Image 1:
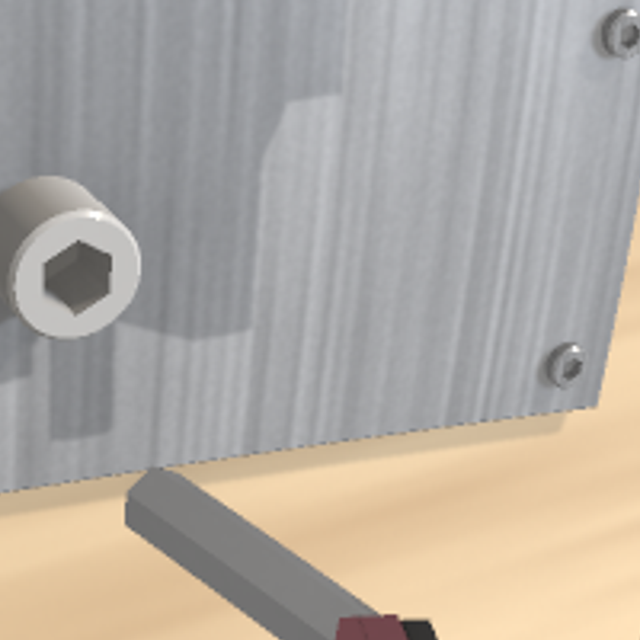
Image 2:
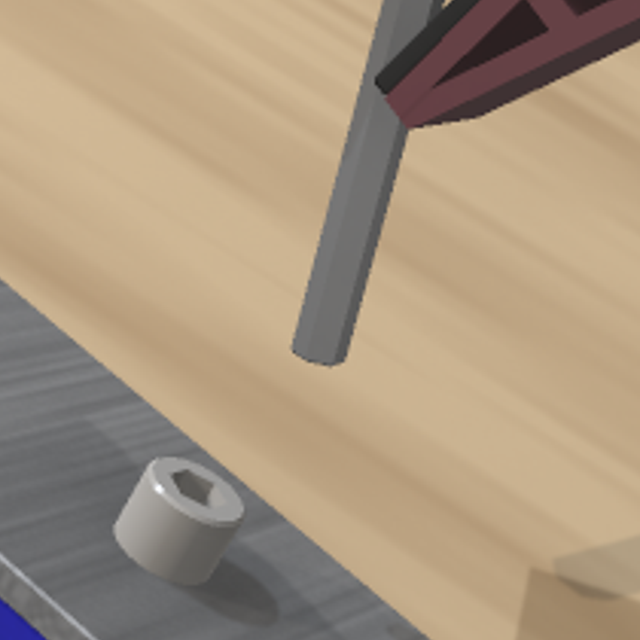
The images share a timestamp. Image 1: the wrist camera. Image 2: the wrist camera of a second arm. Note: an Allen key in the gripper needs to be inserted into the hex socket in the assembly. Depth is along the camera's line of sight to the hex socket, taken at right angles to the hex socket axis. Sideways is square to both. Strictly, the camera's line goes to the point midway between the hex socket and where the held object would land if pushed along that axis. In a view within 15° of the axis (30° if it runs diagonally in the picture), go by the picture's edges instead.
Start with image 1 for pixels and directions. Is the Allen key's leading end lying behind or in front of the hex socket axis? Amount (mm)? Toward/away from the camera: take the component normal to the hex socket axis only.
behind, 9.1 mm

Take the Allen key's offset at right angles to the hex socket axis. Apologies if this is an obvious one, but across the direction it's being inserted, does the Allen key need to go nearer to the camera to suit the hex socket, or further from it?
nearer

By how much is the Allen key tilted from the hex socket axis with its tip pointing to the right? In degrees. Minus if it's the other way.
-13

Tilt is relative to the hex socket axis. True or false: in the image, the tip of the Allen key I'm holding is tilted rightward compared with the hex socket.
False

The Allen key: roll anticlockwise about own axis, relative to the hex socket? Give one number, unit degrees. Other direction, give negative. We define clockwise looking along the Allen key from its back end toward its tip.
2
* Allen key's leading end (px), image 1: [147, 496]
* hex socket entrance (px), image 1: [77, 278]
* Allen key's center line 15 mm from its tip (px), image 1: [295, 602]
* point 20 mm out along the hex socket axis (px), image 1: [194, 406]
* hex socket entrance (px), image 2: [198, 488]
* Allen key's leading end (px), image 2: [317, 358]
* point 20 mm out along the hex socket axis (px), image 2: [301, 312]
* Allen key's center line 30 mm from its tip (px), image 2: [404, 35]
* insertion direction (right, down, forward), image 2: [-0.43, 0.71, 0.56]
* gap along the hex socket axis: 12.9 mm
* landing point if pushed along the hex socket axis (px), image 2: [252, 466]
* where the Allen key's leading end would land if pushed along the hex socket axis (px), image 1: [79, 409]

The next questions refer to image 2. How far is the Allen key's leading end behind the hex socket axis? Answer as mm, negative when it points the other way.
10.5

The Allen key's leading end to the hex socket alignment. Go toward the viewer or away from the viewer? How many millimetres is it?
toward, 10.5 mm
